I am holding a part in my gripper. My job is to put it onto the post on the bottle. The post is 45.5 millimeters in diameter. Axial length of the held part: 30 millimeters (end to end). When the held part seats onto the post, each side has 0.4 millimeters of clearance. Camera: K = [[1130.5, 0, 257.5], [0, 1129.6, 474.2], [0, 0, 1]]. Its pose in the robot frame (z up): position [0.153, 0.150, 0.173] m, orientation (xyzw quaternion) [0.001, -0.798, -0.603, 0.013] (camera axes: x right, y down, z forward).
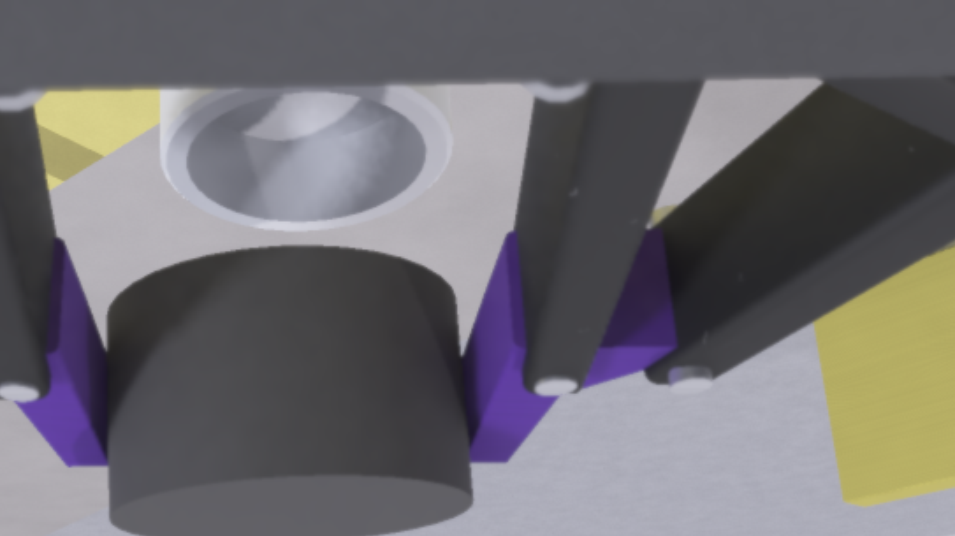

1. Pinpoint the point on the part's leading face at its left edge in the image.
(109, 326)

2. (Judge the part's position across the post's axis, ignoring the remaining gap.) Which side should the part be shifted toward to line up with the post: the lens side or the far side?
the far side

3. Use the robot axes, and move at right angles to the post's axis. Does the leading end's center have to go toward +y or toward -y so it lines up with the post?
+y

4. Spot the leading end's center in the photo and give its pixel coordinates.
(280, 316)

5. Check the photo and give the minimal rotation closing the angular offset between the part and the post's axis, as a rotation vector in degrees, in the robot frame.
[3, 1, 0]

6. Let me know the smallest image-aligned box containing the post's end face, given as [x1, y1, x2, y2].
[166, 79, 446, 230]

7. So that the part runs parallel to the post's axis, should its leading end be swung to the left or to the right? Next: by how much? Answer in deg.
right, 1°

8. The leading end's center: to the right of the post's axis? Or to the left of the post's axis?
left

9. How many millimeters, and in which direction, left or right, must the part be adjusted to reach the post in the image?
4 mm, right

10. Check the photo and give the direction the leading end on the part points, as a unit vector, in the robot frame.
[0.02, -0.06, -1.00]

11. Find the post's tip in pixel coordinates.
(305, 163)

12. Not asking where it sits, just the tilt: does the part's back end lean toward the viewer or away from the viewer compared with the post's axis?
away

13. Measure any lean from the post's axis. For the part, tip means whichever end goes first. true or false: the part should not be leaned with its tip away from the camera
false

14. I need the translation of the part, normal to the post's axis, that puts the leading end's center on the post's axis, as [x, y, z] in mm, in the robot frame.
[-4.7, 4.1, 0.0]

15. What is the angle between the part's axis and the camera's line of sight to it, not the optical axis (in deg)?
69°

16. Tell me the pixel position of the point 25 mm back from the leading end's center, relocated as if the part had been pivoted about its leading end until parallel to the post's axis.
(285, 481)

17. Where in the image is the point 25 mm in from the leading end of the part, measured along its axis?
(289, 483)

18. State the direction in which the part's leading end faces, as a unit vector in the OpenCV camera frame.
[-0.04, -0.97, 0.22]

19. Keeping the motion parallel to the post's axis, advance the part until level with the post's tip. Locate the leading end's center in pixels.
(276, 149)
